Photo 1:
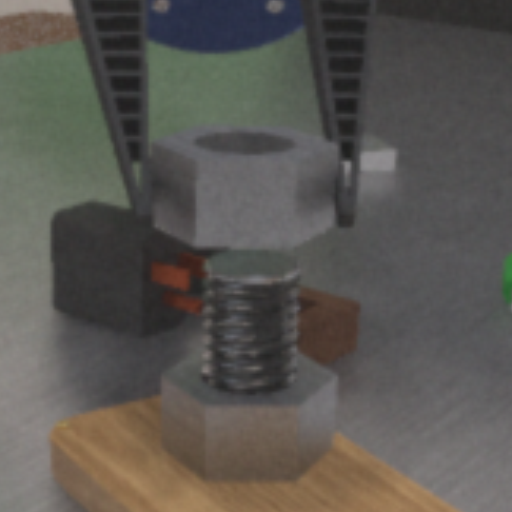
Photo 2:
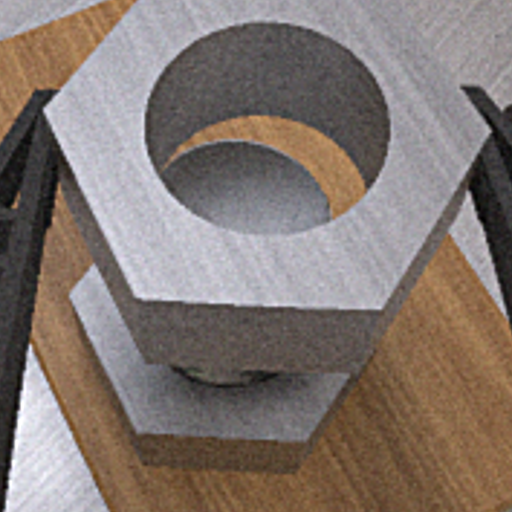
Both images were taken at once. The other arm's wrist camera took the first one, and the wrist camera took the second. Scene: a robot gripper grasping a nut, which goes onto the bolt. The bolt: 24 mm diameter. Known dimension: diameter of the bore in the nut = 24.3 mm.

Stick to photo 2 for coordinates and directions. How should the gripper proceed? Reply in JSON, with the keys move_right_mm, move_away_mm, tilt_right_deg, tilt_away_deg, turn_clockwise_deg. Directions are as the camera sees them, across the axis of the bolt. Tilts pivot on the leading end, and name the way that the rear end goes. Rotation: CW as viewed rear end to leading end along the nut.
{"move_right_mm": -3.0, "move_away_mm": 2.3, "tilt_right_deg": 0, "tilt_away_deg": 0, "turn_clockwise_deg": 0}
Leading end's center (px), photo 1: [241, 225]
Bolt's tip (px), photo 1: [252, 262]
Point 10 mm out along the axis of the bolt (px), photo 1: [254, 222]
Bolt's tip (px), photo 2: [233, 220]
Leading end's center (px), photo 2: [260, 209]
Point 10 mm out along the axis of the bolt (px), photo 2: [235, 184]
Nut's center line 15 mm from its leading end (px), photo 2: [265, 149]
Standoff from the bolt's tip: 8.7 mm
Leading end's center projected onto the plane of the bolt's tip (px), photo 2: [257, 240]
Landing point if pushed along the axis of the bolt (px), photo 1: [240, 259]
